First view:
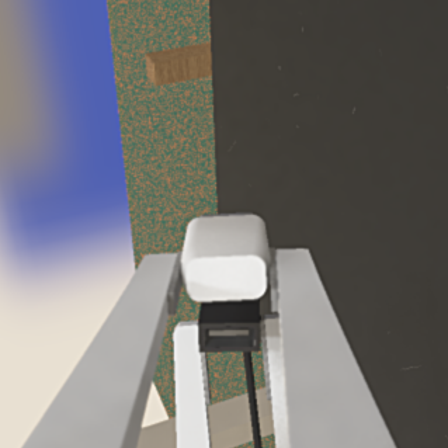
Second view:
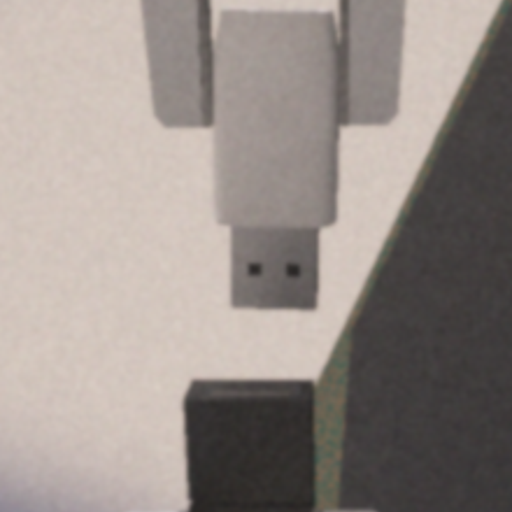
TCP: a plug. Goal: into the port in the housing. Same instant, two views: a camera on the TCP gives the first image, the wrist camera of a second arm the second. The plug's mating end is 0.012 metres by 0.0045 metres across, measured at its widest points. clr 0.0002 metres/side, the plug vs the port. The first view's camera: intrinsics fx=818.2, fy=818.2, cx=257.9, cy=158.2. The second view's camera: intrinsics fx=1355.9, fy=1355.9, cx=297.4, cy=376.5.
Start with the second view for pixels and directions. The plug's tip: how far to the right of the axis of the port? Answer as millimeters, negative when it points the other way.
3.6

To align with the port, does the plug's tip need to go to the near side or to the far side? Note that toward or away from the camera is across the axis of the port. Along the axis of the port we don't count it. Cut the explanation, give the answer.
near side

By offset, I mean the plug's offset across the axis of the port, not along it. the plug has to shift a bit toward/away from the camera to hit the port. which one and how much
toward, 29.6 mm

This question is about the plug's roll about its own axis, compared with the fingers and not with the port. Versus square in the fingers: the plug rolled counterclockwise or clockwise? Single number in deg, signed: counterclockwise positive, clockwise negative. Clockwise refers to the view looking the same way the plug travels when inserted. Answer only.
0

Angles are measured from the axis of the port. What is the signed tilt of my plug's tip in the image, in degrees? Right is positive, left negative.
-2°

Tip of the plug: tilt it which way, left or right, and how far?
2° to the right

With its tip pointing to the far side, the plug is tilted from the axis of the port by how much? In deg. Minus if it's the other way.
-2

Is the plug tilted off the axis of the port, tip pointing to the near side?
yes
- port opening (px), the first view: (229, 337)
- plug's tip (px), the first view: (227, 222)
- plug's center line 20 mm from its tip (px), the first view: (226, 247)
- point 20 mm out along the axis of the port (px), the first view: (226, 377)
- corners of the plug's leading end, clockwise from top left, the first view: (200, 214), (252, 212), (253, 230), (201, 233)
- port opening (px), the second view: (249, 389)
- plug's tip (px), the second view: (274, 306)
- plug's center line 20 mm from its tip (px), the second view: (276, 163)
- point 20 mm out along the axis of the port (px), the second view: (244, 226)
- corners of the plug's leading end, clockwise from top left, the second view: (233, 301), (318, 303), (316, 311), (230, 308)
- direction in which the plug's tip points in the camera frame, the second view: [-0.01, 0.96, 0.28]
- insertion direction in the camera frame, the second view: [0.02, 0.95, 0.32]
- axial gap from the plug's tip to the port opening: 2.1 mm
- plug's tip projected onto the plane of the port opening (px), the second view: (275, 320)
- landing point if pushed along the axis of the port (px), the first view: (227, 220)

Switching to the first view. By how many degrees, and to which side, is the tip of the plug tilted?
2° to the left
